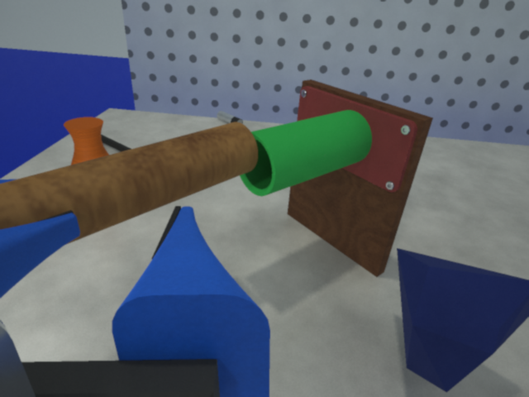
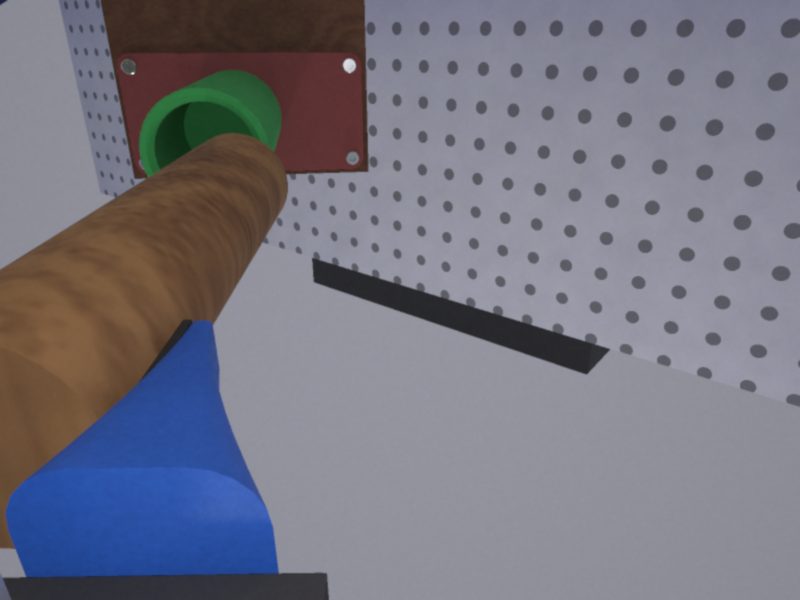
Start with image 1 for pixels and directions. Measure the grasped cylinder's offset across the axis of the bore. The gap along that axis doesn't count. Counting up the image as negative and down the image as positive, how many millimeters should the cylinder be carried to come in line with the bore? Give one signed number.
+12.5 mm

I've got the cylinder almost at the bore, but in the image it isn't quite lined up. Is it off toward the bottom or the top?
top

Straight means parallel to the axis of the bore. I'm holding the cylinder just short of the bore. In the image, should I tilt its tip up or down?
Down

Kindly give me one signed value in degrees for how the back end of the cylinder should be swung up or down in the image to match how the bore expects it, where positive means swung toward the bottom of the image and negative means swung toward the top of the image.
-3°

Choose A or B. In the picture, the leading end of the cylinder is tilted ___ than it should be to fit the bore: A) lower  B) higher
B

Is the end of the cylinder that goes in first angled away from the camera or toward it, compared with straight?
away

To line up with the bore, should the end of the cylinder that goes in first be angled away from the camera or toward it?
toward

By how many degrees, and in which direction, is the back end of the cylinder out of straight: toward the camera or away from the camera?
6°, toward the camera

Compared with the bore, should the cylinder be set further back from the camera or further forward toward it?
Further forward
